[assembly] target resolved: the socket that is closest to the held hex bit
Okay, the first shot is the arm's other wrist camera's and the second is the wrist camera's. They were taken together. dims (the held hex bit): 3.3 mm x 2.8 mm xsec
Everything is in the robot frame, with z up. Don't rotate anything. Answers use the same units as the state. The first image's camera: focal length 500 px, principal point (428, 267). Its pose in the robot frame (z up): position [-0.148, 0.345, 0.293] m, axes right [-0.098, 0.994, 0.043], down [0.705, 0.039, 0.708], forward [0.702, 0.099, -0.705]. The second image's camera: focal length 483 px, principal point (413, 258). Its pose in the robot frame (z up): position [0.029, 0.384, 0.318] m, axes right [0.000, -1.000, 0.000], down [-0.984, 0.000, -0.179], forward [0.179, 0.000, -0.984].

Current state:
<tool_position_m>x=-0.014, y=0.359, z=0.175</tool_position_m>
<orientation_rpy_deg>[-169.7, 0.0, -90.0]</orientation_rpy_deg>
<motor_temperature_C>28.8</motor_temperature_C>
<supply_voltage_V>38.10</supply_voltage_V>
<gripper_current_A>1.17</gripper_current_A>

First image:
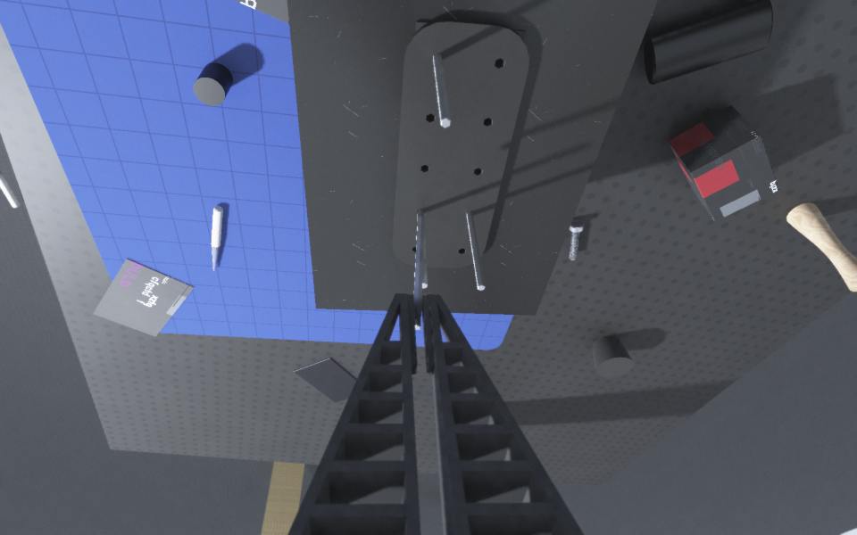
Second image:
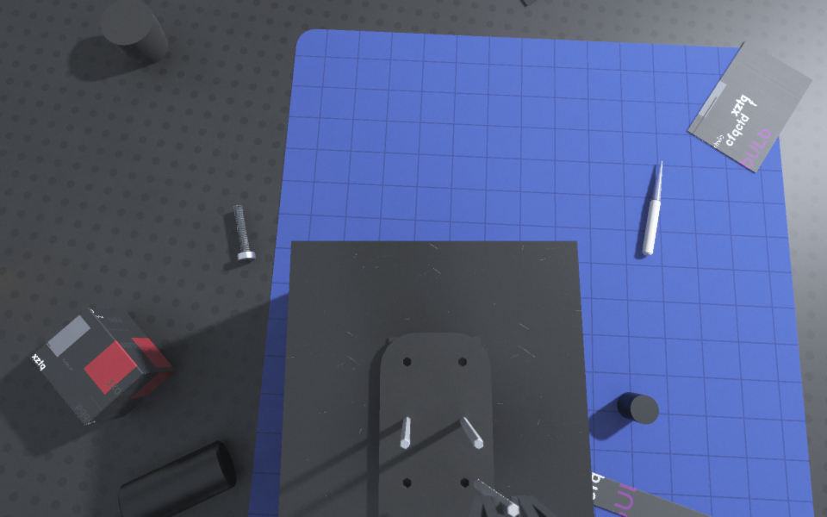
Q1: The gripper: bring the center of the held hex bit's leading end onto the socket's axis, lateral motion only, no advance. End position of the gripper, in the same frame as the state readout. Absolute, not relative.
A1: x=-0.020, y=0.361, z=0.175
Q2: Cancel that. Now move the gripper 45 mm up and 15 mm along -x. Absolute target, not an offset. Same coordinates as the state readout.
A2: x=-0.029, y=0.359, z=0.220
